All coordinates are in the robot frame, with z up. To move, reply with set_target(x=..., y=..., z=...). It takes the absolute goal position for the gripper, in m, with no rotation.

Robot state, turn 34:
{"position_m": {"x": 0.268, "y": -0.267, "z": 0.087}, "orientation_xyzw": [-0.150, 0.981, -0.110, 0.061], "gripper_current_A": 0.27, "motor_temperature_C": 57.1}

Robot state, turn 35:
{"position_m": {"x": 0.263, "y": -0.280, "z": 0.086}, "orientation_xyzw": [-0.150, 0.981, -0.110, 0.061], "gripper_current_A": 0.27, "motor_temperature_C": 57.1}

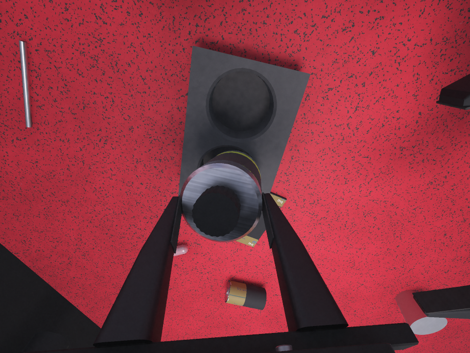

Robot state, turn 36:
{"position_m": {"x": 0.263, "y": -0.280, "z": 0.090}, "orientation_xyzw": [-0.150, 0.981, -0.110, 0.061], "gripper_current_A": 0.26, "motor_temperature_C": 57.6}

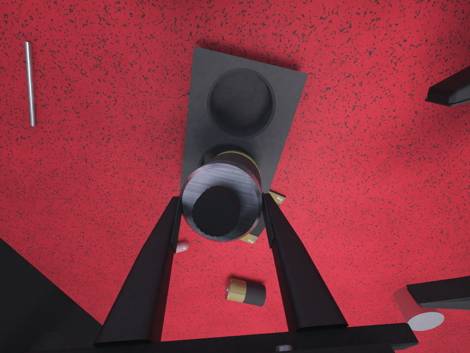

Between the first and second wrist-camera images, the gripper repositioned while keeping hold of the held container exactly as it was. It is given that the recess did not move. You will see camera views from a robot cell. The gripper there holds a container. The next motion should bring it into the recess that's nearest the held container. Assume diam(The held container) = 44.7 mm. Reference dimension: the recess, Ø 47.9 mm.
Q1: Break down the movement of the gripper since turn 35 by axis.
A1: {"x": 0.000, "y": 0.000, "z": 0.004}

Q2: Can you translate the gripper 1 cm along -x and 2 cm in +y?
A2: set_target(x=0.253, y=-0.260, z=0.090)

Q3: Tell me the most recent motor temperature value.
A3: 57.6 C
